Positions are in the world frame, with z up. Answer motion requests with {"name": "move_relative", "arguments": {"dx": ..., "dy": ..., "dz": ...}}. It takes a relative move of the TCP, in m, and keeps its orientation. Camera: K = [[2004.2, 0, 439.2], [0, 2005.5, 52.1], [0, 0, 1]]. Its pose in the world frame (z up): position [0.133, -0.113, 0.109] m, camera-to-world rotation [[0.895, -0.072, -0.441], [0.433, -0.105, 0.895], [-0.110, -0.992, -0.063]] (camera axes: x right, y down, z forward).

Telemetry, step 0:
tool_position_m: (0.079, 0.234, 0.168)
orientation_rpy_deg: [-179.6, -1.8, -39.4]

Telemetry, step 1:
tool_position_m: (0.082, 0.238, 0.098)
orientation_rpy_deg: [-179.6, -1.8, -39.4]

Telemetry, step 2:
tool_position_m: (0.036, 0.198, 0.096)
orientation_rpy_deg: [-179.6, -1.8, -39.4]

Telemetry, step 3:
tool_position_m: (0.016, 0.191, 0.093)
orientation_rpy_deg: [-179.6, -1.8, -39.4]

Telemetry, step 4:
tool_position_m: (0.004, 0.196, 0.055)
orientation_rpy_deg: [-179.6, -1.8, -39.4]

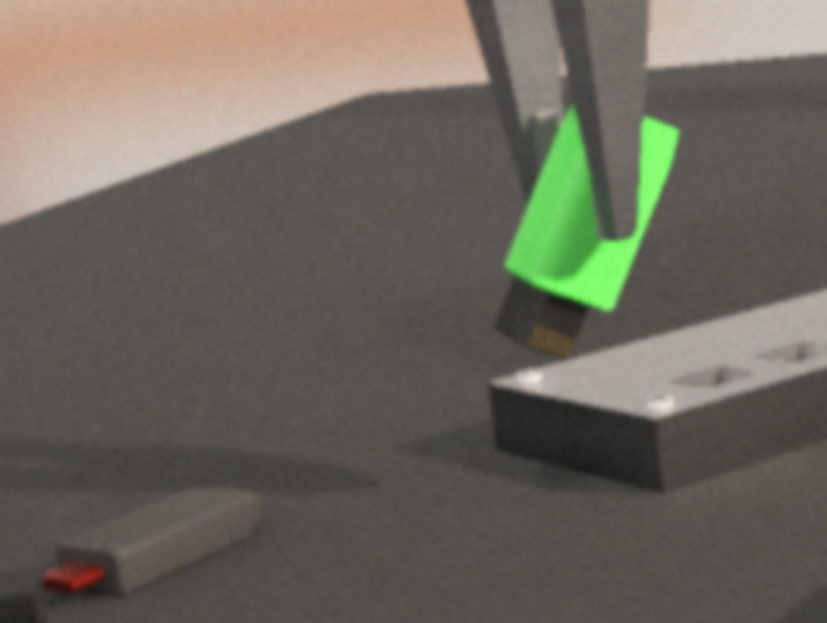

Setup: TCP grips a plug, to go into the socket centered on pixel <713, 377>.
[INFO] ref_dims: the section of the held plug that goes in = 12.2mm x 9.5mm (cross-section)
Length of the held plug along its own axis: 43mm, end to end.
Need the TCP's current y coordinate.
0.196

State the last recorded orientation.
[-179.6, -1.8, -39.4]

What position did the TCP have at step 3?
(0.016, 0.191, 0.093)

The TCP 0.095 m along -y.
{"name": "move_relative", "arguments": {"dx": 0.000, "dy": -0.095, "dz": 0.000}}
